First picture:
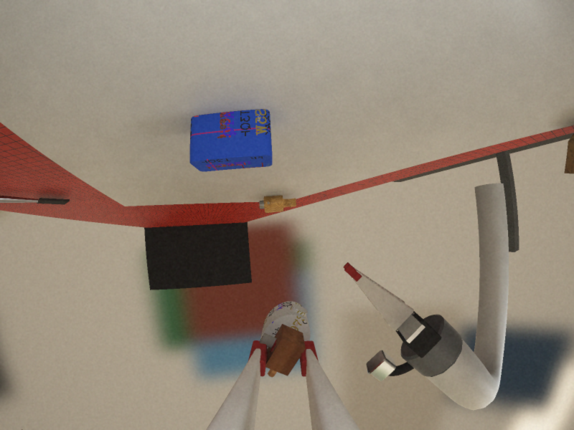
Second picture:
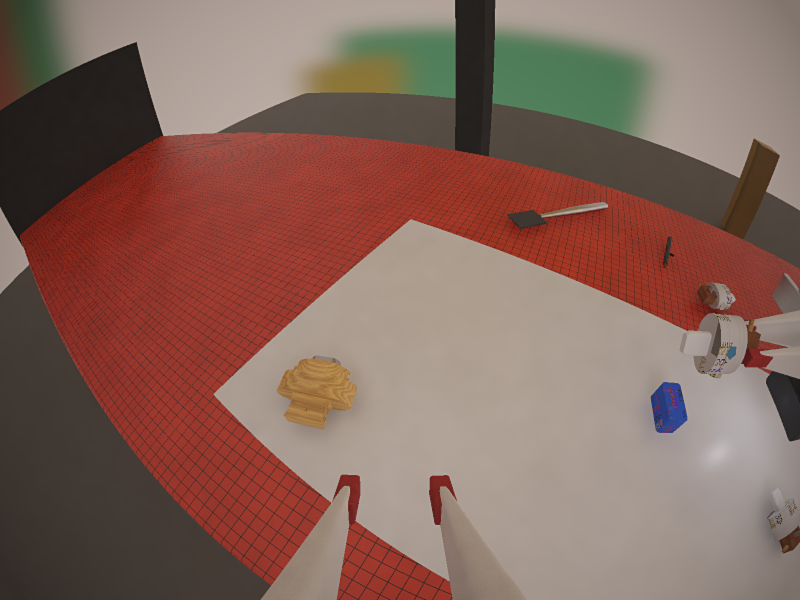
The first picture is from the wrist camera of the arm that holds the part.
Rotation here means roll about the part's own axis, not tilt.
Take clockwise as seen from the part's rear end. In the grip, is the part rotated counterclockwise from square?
No
